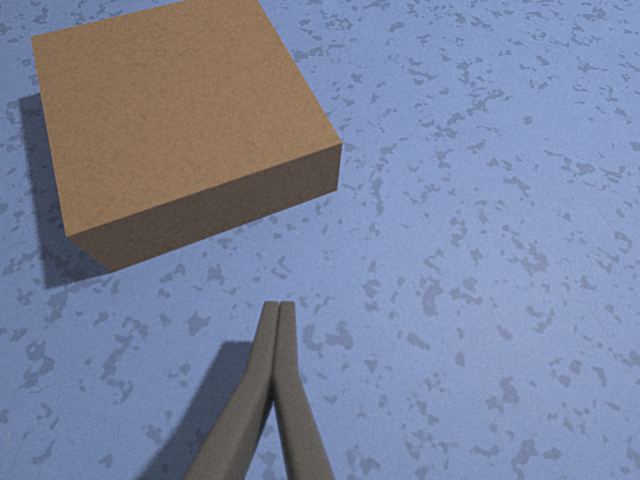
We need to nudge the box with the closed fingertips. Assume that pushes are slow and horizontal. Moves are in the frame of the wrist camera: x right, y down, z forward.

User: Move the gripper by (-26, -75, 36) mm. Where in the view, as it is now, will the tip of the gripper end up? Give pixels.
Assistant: (227, 122)

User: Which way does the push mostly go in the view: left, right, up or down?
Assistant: up

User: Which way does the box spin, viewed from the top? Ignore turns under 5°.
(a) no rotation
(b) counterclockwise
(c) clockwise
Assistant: b
